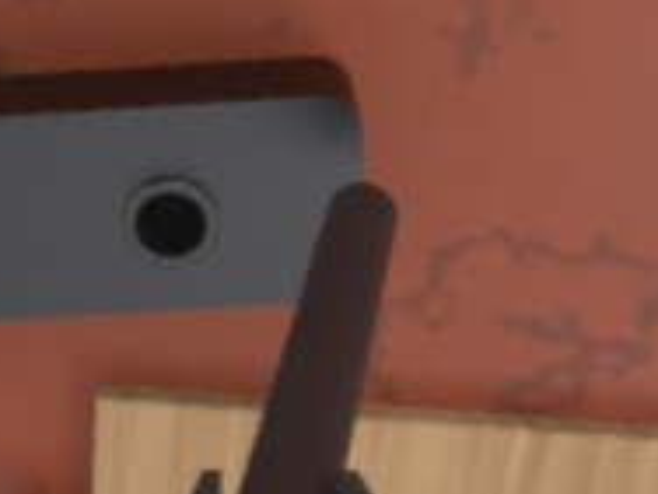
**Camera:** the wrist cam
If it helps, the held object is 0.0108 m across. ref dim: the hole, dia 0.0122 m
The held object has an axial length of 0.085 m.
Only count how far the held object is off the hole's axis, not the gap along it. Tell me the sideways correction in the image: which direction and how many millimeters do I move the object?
Left, 30.2 mm

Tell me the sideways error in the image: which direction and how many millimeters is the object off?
Right, 30.2 mm

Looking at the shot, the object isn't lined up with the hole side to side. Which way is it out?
Right

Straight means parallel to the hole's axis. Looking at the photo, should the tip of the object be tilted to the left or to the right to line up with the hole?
To the left.

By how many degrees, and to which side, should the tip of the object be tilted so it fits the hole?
11° to the left

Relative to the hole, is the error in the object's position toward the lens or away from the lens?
Toward the lens

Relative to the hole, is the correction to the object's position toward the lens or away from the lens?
Away from the lens

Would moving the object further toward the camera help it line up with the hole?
No
